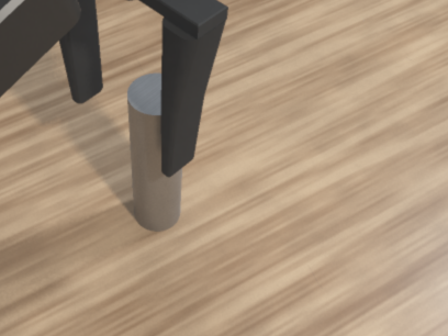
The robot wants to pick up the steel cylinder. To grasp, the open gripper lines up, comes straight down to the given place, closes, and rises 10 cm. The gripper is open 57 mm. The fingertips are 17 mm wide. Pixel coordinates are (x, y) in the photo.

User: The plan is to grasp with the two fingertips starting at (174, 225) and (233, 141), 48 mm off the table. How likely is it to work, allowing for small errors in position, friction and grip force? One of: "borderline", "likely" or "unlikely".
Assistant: unlikely
